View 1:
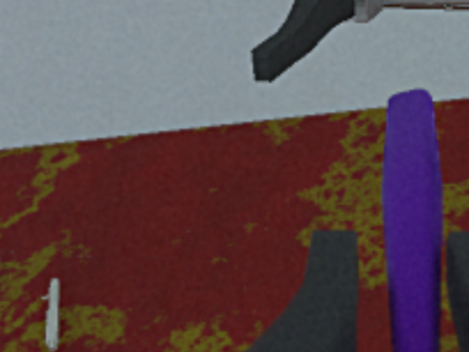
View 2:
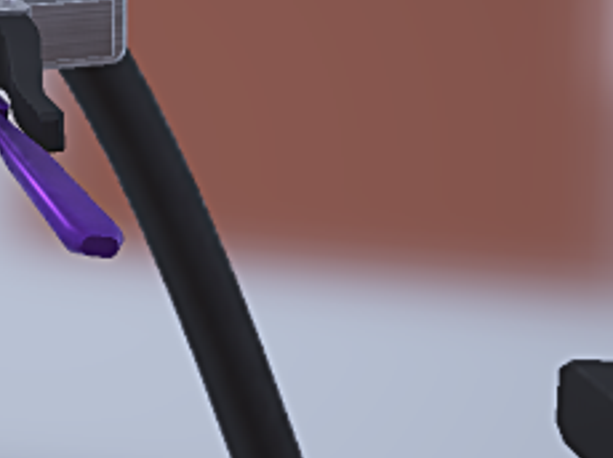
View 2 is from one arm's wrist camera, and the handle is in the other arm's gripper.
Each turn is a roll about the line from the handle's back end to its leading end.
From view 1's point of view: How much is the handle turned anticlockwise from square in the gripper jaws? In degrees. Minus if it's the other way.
14
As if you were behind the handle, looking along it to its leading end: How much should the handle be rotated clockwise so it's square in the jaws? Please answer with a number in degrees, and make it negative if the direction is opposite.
14
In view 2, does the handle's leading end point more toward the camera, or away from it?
Toward
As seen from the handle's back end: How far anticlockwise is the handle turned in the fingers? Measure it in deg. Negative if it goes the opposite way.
14
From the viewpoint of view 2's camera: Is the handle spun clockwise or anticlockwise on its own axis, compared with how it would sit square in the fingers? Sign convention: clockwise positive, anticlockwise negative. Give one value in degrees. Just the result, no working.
14
